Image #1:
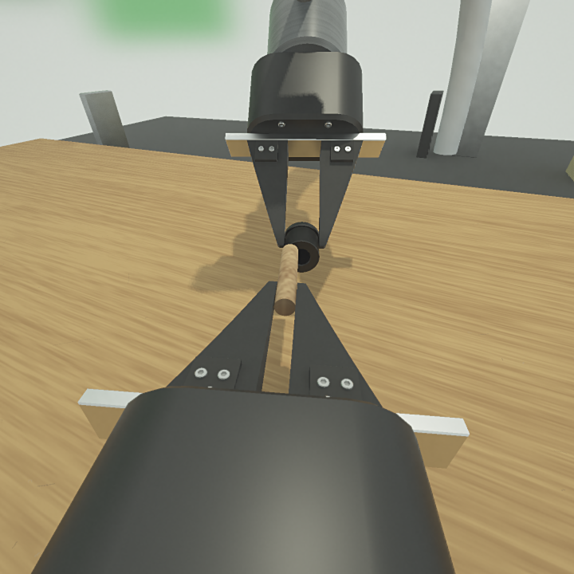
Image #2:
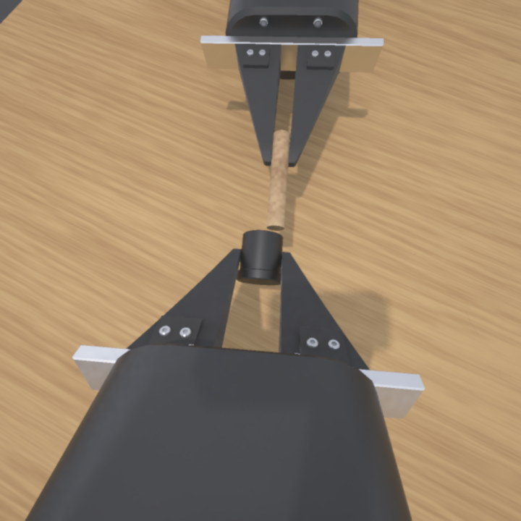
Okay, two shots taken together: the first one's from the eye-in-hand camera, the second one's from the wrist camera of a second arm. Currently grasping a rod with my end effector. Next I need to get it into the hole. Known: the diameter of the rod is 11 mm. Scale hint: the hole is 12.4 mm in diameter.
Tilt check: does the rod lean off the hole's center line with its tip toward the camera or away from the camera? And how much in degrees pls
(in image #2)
Away, 1.8°
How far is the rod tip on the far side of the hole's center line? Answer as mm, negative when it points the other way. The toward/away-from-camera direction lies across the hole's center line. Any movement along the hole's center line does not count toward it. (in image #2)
-6
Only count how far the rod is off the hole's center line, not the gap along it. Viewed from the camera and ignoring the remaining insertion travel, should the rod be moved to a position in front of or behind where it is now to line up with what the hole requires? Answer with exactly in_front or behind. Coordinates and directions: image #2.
behind
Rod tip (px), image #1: (290, 251)
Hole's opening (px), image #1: (301, 257)
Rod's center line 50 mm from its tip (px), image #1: (286, 293)
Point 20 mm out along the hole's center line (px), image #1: (300, 272)
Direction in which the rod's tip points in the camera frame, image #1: [0.05, -0.55, 0.84]
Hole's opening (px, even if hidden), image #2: (263, 236)
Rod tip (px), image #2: (275, 228)
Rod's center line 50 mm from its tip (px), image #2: (280, 153)
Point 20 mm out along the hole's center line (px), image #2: (265, 206)
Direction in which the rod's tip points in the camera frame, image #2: [-0.07, 0.98, -0.17]
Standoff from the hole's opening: 4 mm
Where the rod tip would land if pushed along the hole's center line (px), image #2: (275, 233)
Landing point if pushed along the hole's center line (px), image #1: (290, 249)
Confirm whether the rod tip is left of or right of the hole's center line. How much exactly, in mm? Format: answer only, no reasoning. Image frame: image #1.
Left, 8 mm
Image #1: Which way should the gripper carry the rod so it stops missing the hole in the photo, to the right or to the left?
It should carry it to the right.
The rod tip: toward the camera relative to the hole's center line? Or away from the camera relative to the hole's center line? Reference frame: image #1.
Toward
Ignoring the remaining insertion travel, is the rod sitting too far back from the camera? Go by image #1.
No.
